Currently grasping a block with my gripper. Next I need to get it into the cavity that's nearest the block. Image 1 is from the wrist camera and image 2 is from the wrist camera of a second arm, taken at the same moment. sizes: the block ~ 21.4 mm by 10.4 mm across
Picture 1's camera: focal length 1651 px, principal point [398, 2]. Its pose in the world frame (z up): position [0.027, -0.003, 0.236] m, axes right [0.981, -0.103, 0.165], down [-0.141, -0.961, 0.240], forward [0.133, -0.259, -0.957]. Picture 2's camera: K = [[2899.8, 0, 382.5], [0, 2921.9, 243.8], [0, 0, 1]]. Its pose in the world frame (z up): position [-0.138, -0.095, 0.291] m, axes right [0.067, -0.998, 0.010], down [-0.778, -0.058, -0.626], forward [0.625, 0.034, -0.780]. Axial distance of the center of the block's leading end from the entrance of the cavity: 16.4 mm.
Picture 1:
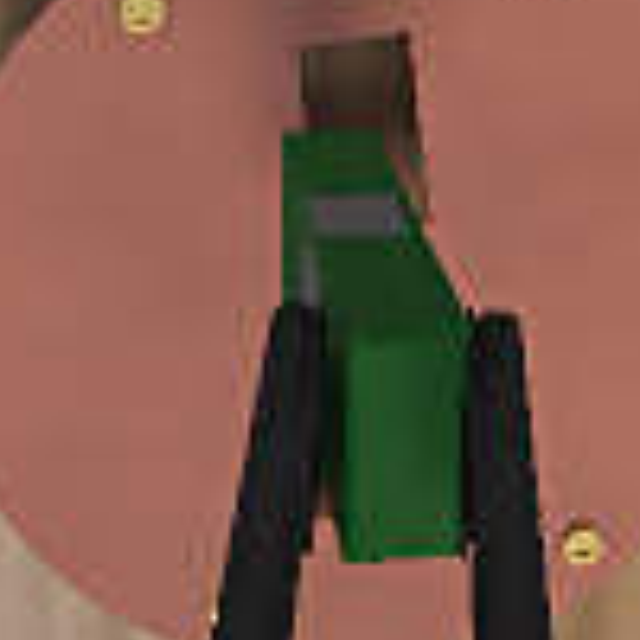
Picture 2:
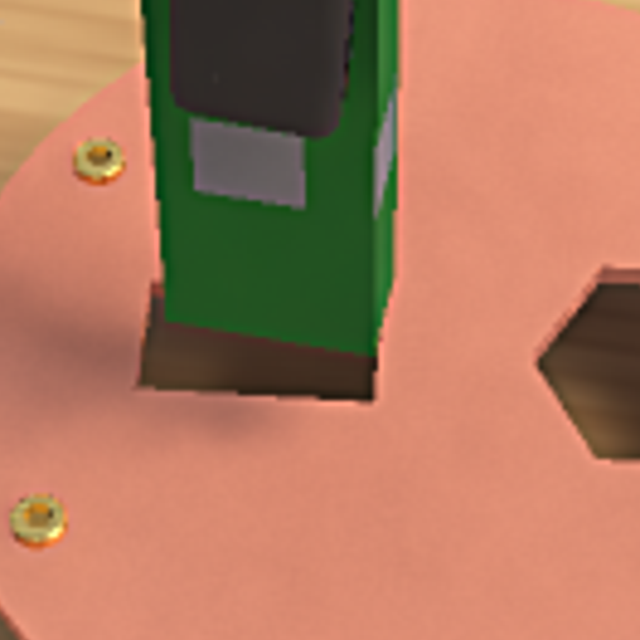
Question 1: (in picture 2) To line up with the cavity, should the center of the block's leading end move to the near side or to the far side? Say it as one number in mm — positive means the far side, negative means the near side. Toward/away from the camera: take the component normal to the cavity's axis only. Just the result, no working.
7.7
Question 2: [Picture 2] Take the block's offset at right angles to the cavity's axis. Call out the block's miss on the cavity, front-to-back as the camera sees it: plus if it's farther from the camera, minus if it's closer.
-7.7 mm
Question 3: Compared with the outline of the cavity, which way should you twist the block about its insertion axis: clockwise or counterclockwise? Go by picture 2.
Twist it counterclockwise.
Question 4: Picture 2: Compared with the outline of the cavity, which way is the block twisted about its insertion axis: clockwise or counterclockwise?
It's twisted clockwise.
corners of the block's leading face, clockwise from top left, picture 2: [196, 253], [386, 285], [368, 353], [175, 320]
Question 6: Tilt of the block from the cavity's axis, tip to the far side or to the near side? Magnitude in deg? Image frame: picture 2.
0°
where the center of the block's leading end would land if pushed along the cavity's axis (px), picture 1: [309, 169]
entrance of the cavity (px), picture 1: [364, 136]
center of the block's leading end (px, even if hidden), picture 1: [325, 217]
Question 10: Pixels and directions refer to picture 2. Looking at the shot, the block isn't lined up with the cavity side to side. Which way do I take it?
Left
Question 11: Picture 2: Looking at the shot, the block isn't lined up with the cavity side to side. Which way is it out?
Right
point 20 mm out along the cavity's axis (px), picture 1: [390, 192]
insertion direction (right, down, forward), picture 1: [-0.16, -0.24, 0.96]
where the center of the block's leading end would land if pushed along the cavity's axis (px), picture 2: [284, 398]
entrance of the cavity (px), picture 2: [260, 340]
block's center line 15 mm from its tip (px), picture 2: [278, 207]
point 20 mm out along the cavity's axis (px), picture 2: [255, 221]
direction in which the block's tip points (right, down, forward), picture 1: [-0.17, -0.24, 0.96]
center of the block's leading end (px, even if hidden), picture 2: [281, 302]
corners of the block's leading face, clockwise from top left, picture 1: [288, 136], [365, 134], [361, 295], [285, 298]
